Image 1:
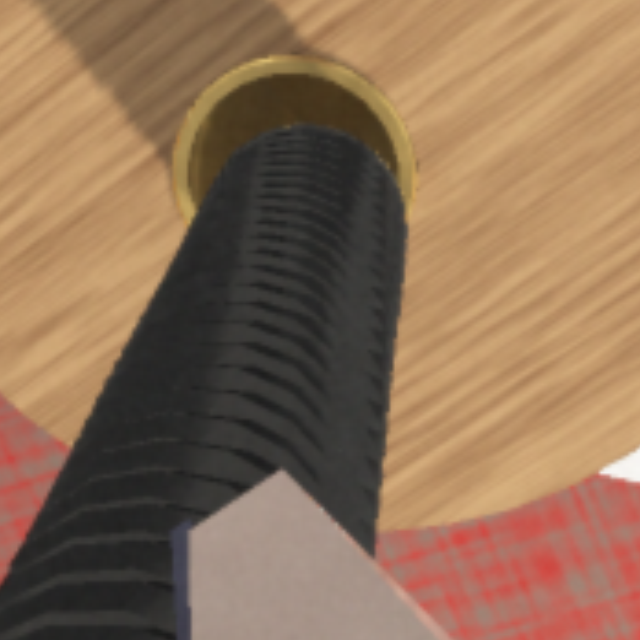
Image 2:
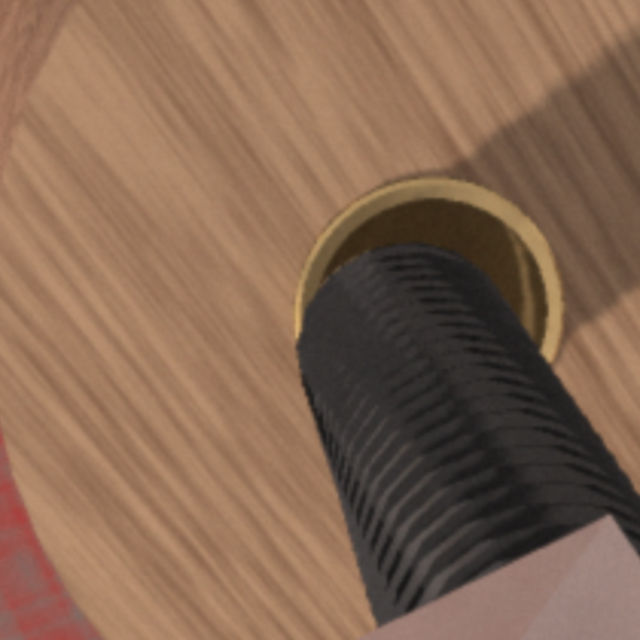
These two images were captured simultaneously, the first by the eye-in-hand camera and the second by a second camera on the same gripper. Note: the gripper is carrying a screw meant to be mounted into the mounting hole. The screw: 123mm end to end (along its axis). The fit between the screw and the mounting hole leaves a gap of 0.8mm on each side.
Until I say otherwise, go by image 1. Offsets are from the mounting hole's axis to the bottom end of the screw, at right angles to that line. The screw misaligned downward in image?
Yes
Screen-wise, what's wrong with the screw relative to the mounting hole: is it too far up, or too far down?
It's too far down on the screen.
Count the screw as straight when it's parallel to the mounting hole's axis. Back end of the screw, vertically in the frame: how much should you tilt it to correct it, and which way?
2.4°, up
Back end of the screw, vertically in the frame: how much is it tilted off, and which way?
2.4°, down
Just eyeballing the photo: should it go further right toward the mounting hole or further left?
It should go further left.
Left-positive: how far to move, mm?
2.0 mm
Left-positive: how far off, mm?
-2.0 mm
